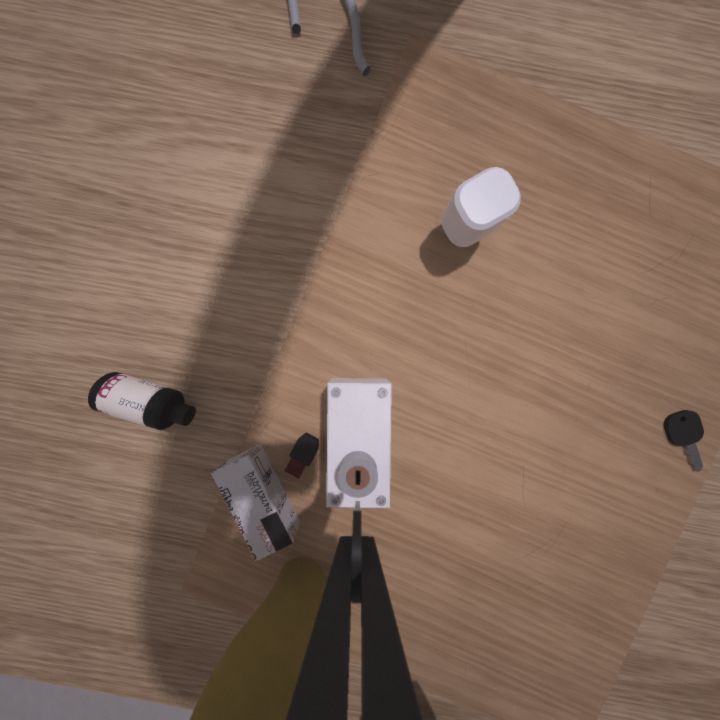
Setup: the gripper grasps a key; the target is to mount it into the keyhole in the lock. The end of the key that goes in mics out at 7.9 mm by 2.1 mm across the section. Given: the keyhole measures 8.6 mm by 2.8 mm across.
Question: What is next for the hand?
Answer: It's lined up and straight, so push it straight in.
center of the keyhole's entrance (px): (357, 477)
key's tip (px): (357, 503)
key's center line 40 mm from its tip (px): (356, 566)
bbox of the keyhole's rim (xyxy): [355, 470, 360, 485]
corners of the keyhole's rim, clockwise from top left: (355, 470), (360, 470), (360, 485), (355, 485)
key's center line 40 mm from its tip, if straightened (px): (356, 567)
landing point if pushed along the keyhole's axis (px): (357, 477)
